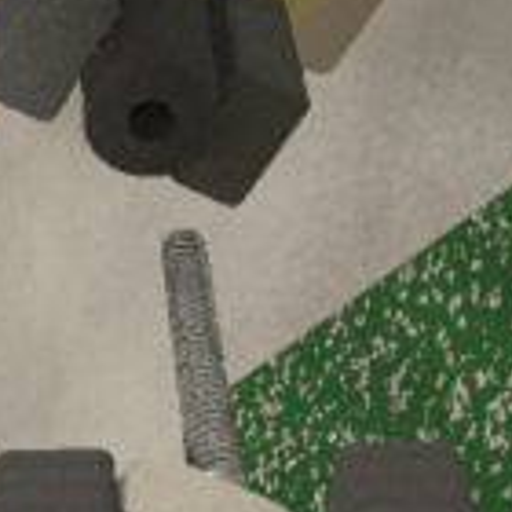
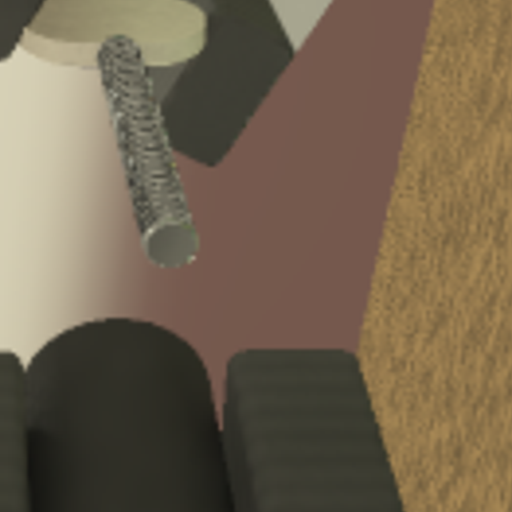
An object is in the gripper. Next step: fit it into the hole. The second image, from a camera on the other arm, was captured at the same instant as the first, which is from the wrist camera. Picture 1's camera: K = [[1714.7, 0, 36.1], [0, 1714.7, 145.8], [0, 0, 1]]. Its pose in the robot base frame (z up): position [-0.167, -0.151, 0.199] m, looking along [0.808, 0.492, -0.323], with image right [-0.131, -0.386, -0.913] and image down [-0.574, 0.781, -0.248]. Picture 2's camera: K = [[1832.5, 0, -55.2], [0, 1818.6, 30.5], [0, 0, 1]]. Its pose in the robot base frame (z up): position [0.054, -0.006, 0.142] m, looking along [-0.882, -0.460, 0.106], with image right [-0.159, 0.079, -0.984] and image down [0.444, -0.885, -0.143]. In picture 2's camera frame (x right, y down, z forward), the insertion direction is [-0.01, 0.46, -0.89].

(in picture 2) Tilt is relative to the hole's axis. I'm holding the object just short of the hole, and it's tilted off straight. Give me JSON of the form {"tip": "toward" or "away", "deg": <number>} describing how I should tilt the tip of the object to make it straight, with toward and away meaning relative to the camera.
{"tip": "away", "deg": 3.9}
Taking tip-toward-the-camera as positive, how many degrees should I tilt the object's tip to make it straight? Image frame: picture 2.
-3.9 degrees
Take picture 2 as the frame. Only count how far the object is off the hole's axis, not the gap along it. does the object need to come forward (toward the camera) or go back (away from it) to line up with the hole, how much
back, 3 mm
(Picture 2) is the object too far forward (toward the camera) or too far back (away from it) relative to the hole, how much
too far forward, 3 mm
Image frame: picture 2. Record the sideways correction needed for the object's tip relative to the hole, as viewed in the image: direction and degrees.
Left, 2.5°
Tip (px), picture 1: [183, 246]
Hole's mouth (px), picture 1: [152, 121]
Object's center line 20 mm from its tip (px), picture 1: [202, 381]
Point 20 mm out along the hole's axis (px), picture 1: [163, 251]
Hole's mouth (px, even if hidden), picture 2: [114, 392]
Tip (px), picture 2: [171, 245]
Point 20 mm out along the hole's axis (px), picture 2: [94, 223]
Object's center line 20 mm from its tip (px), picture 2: [136, 121]
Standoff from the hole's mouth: 11 mm
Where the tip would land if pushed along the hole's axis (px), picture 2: [188, 344]
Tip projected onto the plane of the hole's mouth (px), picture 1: [175, 174]
